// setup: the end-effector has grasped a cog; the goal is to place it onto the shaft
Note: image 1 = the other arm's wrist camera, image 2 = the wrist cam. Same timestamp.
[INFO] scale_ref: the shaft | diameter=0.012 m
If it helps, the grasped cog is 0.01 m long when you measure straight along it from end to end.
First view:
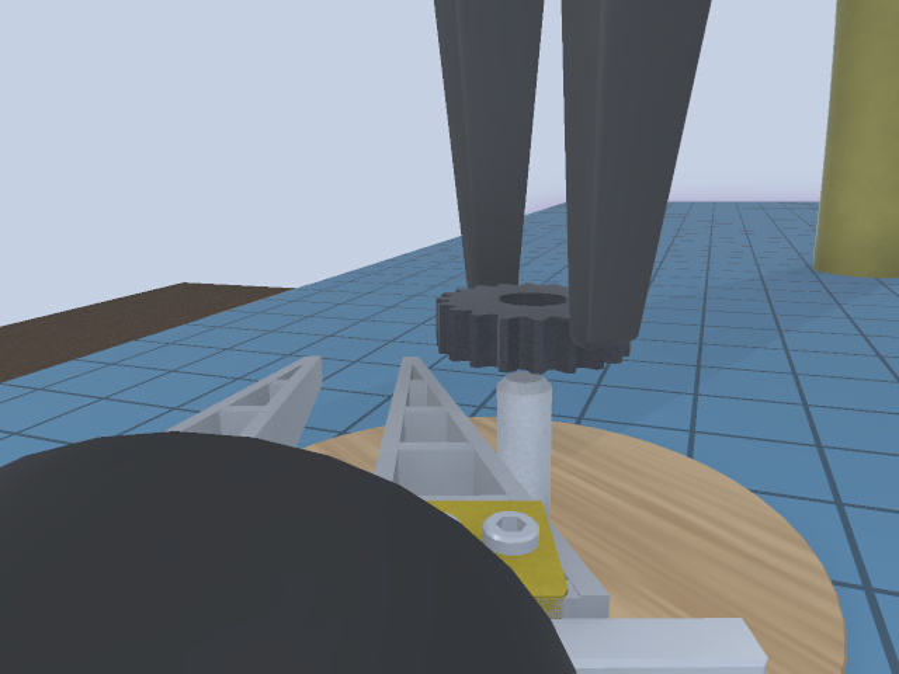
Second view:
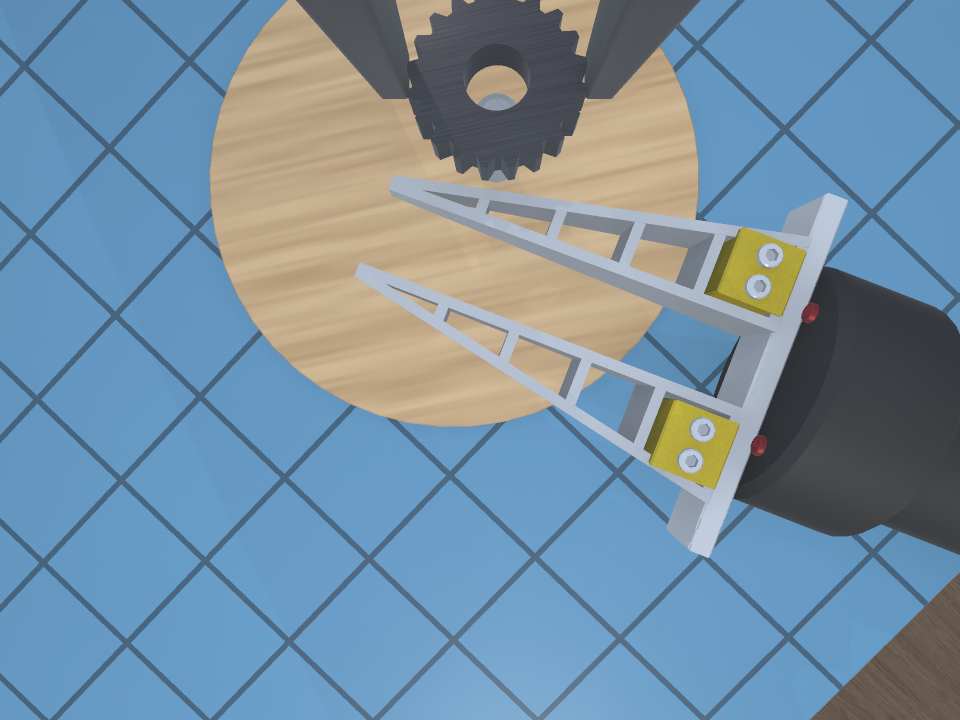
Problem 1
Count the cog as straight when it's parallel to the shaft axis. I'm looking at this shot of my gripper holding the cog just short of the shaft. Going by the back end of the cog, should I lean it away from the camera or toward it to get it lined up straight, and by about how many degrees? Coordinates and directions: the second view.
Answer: Toward the camera, 2°
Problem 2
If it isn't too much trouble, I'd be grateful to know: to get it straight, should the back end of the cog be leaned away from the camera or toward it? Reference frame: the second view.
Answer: Toward
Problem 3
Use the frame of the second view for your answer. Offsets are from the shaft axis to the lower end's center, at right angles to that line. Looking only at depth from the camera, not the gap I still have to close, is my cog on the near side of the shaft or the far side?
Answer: It's on the far side.
